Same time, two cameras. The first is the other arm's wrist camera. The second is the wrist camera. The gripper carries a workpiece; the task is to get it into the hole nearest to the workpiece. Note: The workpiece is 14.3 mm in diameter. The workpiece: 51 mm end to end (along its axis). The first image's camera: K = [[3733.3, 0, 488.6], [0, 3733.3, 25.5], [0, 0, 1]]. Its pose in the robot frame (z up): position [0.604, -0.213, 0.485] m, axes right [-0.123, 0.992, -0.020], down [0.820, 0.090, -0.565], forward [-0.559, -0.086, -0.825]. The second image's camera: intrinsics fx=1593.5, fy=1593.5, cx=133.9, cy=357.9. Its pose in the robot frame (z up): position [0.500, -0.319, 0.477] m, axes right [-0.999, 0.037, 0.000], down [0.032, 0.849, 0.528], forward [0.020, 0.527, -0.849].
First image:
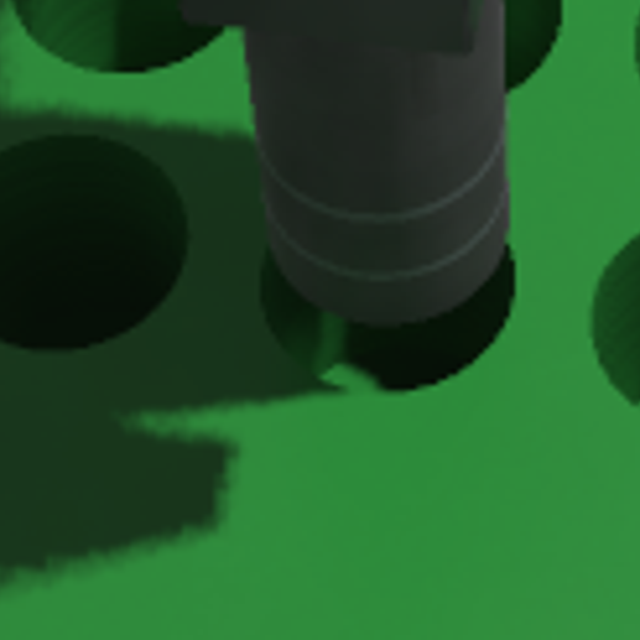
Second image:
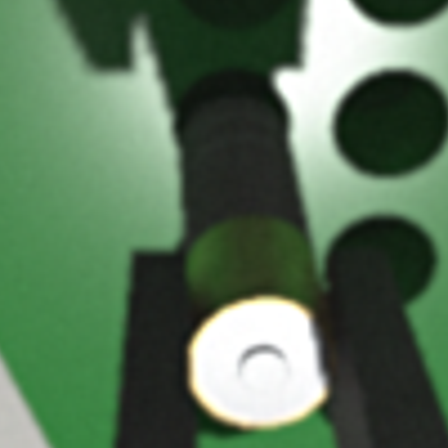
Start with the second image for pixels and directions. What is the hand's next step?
It's lined up and straight, so slide it straight in.
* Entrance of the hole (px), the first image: [387, 280]
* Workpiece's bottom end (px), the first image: [388, 223]
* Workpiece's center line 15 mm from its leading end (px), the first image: [377, 82]
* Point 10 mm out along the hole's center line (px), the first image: [380, 193]
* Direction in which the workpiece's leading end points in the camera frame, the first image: [0.02, 0.57, 0.82]
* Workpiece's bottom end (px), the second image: [234, 150]
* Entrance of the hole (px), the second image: [231, 125]
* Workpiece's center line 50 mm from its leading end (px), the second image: [263, 366]
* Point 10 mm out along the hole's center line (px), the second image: [236, 158]
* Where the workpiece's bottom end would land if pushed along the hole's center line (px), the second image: [231, 128]
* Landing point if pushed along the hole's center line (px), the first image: [393, 281]
